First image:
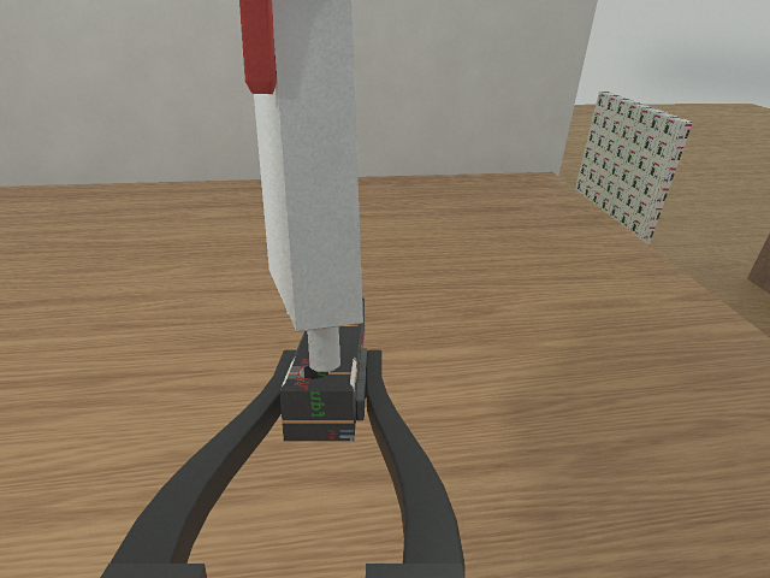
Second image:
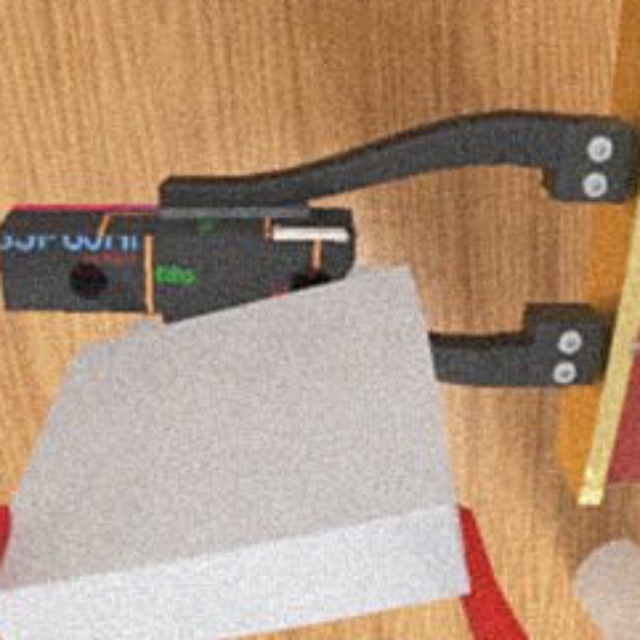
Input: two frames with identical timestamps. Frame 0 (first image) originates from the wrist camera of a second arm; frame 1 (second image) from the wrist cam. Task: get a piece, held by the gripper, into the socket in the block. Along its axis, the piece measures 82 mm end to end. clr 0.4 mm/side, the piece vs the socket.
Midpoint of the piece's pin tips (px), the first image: (309, 336)
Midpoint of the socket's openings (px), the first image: (324, 338)
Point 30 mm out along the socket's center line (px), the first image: (321, 245)
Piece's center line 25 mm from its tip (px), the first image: (304, 252)
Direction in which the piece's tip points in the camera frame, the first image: [0.02, 0.96, 0.26]
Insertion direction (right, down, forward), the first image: [0.00, 0.95, 0.30]
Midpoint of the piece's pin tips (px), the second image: (253, 308)
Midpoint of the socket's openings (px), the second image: (198, 282)
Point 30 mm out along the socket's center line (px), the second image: (186, 353)
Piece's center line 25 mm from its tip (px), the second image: (245, 373)
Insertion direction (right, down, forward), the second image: [0.04, -0.46, 0.88]
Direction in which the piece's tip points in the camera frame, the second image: [0.09, -0.48, 0.87]
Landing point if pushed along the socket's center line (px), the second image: (254, 296)
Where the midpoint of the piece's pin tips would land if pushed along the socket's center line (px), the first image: (310, 353)

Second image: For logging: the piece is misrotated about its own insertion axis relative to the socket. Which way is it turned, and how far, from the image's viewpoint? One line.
counterclockwise 18.2 degrees

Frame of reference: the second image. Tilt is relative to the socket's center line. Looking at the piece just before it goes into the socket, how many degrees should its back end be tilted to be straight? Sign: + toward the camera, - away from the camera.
+1.5°

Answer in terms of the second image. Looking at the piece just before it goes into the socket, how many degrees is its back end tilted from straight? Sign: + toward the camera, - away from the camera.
-1.5°

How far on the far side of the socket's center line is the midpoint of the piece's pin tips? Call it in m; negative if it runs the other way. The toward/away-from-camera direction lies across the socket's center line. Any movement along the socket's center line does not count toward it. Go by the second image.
0.0017

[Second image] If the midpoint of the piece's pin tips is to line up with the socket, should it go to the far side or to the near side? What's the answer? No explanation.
Near side

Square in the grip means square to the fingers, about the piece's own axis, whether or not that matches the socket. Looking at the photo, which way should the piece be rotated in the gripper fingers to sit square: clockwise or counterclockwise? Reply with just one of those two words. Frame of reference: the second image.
clockwise

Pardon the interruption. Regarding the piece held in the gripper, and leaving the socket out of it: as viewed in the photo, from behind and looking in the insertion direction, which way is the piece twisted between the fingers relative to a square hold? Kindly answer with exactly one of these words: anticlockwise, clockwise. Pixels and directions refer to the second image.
anticlockwise

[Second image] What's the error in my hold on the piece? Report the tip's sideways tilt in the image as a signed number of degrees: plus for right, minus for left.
2.4°

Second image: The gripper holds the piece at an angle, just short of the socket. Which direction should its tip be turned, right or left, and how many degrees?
Left, 2.4 degrees

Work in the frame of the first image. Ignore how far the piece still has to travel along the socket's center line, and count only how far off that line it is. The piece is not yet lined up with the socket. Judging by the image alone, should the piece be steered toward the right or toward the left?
Toward the right

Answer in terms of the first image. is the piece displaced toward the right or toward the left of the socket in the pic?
toward the left

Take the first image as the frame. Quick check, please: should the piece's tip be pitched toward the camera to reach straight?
No

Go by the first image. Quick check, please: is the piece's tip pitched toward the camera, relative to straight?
Yes
